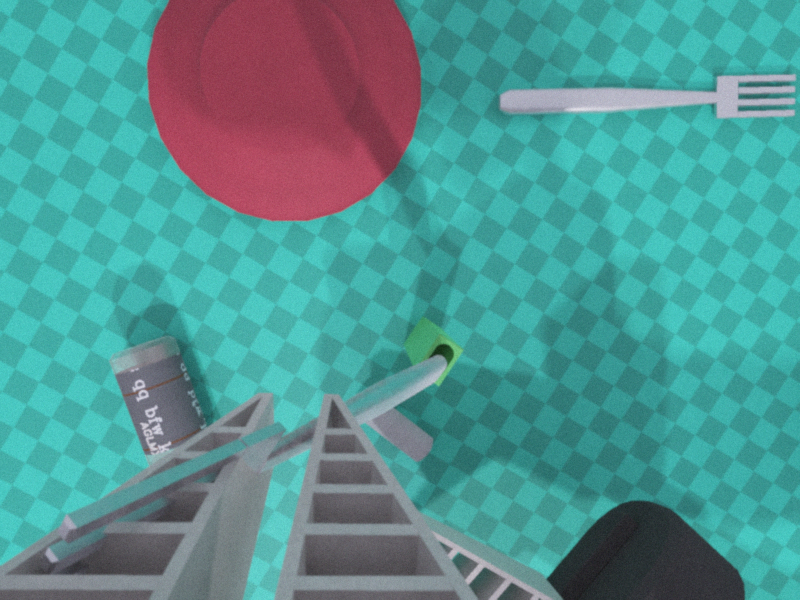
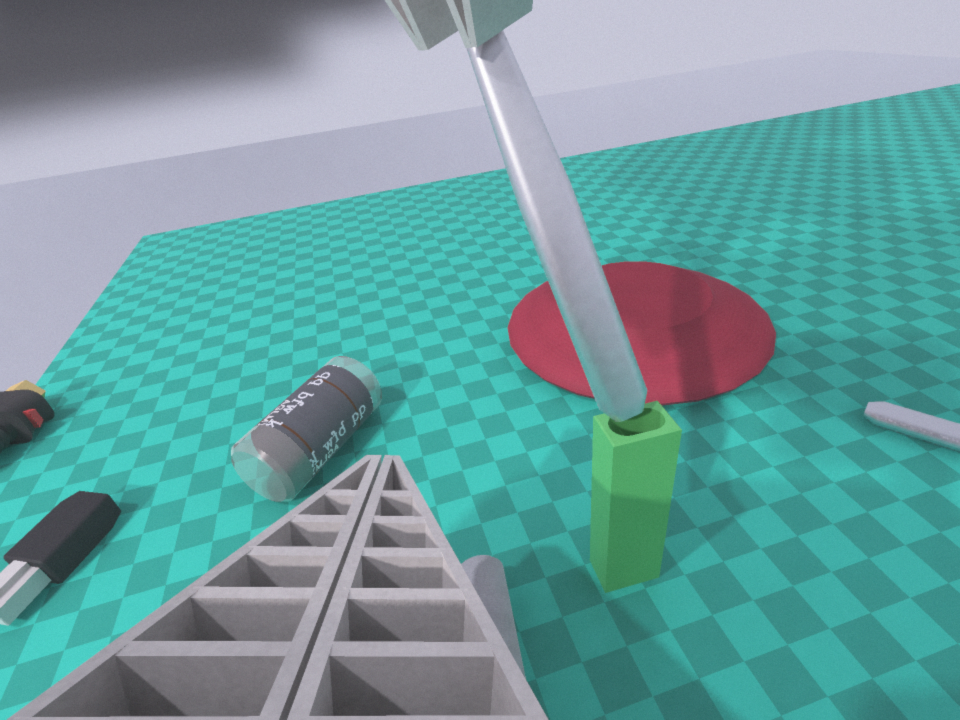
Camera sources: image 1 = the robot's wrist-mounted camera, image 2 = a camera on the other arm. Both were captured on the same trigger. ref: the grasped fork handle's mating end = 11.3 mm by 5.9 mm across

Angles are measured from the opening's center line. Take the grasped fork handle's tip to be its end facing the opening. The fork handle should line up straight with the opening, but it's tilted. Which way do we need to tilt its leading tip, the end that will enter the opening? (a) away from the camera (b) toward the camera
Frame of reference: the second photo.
a
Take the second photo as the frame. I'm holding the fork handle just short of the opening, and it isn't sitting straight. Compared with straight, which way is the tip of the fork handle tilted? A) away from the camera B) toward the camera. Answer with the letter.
B
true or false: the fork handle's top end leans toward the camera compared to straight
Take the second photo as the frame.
false
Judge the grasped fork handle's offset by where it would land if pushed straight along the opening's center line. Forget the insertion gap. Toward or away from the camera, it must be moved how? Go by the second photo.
Away from the camera
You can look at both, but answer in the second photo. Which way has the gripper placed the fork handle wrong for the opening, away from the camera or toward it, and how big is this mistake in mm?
Toward the camera, 1.4 mm.
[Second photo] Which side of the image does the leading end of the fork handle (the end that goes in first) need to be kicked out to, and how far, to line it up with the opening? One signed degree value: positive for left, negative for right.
23°
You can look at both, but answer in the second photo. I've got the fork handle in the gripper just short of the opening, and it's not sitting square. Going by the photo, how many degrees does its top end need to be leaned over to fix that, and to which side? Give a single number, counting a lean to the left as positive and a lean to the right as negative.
-23°
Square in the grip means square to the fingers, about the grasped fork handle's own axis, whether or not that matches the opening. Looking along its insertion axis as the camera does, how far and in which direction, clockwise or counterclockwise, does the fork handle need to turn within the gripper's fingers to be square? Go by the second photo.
It needs to turn 35° counterclockwise in the fingers.
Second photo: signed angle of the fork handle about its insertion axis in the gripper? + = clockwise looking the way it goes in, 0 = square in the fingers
+35°
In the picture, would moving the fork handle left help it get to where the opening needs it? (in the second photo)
No
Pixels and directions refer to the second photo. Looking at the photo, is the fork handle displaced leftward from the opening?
Yes
